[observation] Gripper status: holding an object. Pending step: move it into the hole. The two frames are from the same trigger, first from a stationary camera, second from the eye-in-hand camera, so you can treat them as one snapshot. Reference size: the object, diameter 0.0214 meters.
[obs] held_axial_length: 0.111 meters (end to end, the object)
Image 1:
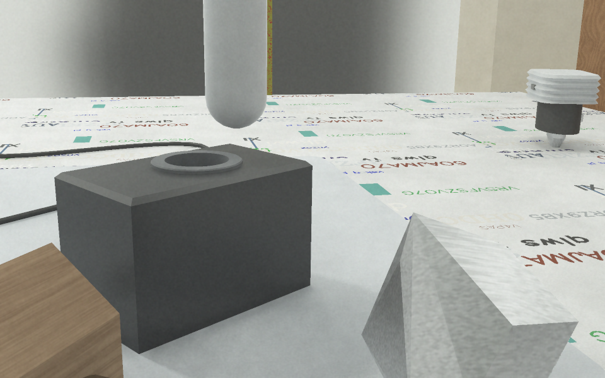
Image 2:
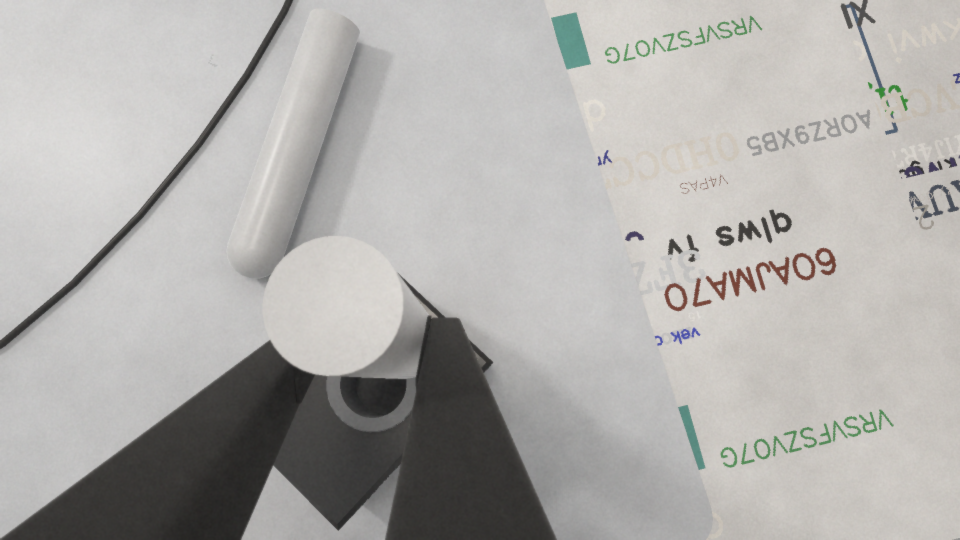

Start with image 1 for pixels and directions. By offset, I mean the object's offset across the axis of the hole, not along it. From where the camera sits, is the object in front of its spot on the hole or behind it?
behind
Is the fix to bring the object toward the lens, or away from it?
Toward the lens, 10.3 mm.
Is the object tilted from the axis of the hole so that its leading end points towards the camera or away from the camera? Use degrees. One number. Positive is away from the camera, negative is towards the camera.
0
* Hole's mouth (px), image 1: (197,159)
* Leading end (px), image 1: (236,127)
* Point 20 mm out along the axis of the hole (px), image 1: (195,100)
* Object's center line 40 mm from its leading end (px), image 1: (235,10)
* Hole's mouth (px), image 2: (373,383)
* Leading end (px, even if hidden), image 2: (408,344)
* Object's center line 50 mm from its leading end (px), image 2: (387,333)
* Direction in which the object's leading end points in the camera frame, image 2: [0.00, 0.16, 0.99]
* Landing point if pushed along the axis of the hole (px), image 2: (411,346)
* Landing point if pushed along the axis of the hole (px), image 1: (236,152)
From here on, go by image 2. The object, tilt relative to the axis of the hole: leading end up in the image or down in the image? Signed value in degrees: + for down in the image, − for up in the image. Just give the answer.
0
